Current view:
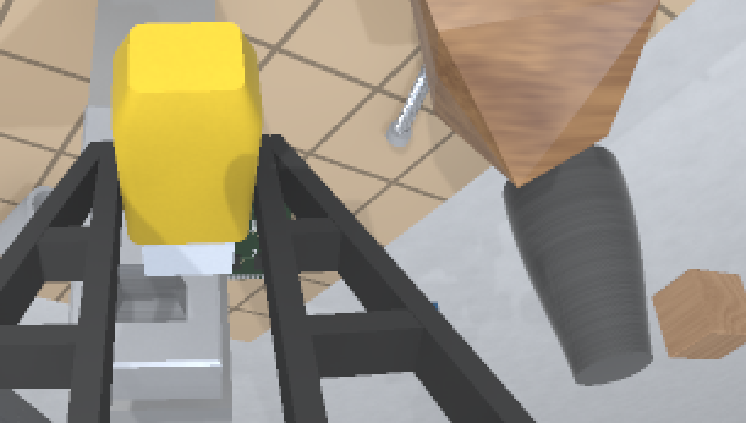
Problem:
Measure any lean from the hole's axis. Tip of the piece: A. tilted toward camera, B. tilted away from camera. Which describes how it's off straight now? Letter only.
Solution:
B
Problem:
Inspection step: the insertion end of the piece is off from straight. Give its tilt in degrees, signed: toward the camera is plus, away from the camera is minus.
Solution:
-5°
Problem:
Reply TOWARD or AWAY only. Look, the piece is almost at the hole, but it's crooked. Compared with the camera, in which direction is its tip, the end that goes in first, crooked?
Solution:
AWAY
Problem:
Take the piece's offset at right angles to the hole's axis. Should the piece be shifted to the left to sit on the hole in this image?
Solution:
Yes
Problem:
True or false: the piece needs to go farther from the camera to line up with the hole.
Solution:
False
